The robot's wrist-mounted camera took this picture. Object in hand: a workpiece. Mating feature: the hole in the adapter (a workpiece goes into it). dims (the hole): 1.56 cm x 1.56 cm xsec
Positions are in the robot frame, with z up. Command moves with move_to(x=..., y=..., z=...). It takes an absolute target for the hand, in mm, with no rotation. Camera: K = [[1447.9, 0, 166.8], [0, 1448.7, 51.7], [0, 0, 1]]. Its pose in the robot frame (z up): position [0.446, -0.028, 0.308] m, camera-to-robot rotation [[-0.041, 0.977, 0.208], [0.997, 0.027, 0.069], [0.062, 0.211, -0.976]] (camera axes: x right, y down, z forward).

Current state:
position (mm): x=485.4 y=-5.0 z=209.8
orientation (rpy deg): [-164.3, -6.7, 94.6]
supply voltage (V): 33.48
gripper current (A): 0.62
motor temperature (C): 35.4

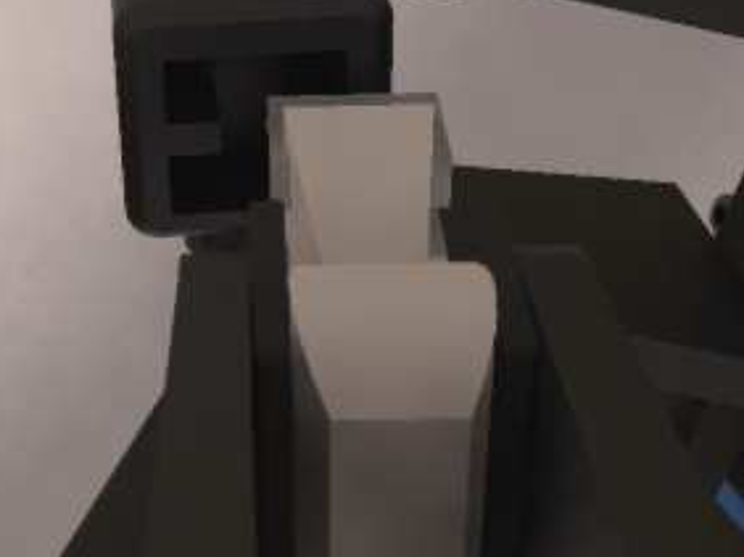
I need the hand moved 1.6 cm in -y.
move_to(x=485.4, y=-21.0, z=209.8)
